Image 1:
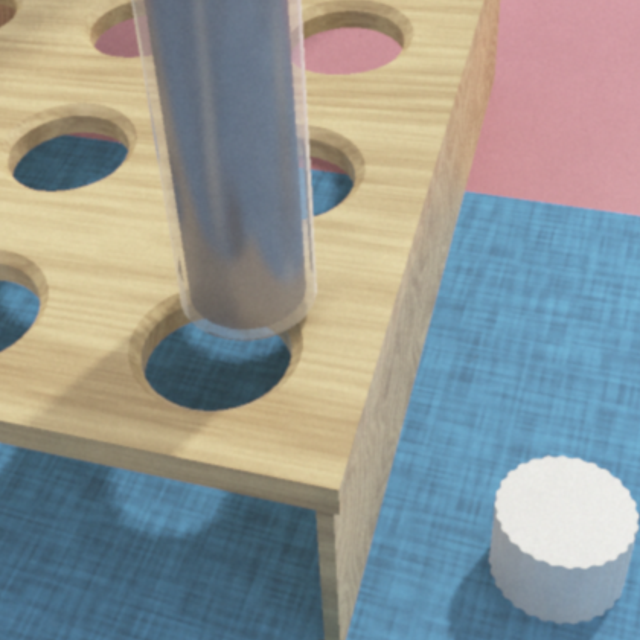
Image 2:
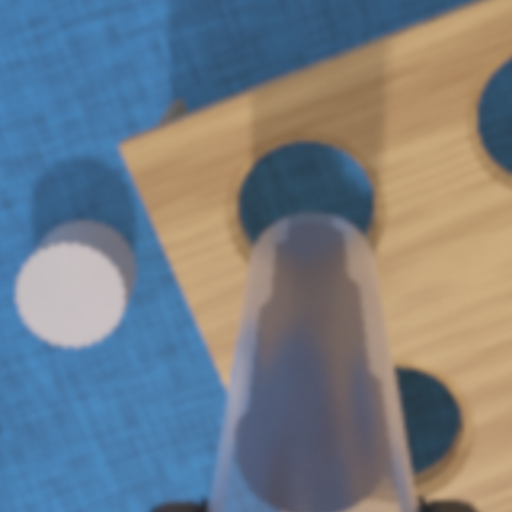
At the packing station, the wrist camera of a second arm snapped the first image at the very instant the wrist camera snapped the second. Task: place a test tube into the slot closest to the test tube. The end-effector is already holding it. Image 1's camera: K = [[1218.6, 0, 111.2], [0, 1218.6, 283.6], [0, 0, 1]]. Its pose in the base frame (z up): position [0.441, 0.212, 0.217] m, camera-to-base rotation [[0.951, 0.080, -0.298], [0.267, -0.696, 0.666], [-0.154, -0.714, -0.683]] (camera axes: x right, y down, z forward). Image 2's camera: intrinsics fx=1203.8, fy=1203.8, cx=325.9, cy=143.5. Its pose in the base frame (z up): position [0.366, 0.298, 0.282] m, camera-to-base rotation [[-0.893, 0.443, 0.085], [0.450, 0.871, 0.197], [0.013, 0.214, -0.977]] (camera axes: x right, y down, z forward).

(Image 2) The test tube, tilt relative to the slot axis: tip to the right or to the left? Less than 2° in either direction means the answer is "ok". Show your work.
Tip at (312, 272)
50 mm back along its center line: (312, 377)
If it were straight, that would be at (312, 377)
The difference has a component of 0.0 px to the right
At about 6.61 px/mm, that's 0.0 / 6.61 = 0.0 mm
Its back end leans asin(0.0 / 50) = 0° that way
Answer: ok

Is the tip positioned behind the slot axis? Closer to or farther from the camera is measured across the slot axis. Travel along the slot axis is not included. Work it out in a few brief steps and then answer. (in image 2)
Image 2: tip at (312, 272), slot at (306, 211)
Image 1: tip at (248, 294), slot at (214, 345)
Let g be the gap along the axis, d the offset away from image 2's camera, and s the offset to the right in image 2
s ≈ 1.2 mm
In image 2 it looks 11.7 mm out along the axis: 0.27 g + 0.96 d - 0.01 s = 11.7
In image 1 it looks 8.2 mm out along the axis: 0.68 g + 0.51 d + 0.52 s = 8.2
Solving: g = 2.5 mm, d = 11.5 mm
Answer: yes
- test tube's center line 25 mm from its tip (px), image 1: (236, 188)
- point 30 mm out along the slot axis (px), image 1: (196, 218)
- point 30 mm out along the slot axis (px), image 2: (305, 259)
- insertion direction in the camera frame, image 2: [-0.01, -0.21, 0.98]
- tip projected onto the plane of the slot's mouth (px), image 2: (312, 268)
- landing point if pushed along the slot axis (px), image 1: (249, 304)
